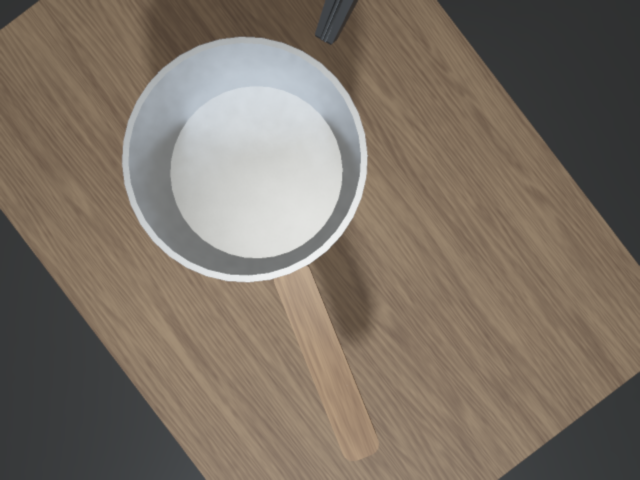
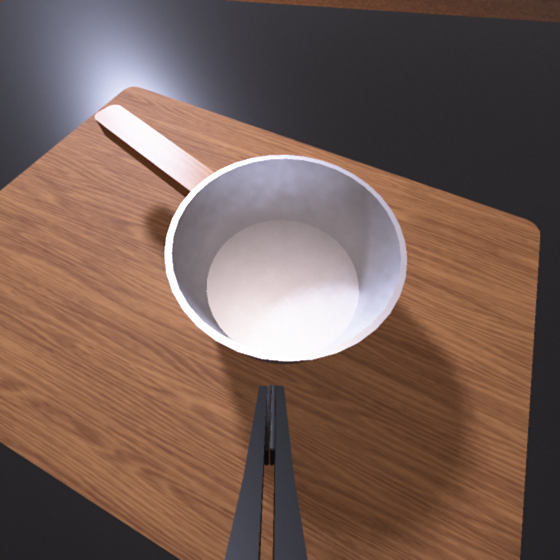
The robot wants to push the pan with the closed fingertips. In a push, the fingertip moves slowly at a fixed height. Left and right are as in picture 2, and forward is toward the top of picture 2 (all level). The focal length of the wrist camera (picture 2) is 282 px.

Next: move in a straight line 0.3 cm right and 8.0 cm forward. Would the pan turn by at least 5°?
No.

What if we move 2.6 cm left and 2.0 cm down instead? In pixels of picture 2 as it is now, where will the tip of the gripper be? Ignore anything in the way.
(223, 395)

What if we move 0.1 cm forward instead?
(271, 390)

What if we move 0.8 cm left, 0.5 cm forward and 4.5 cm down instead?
(259, 388)

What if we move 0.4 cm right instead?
(280, 392)
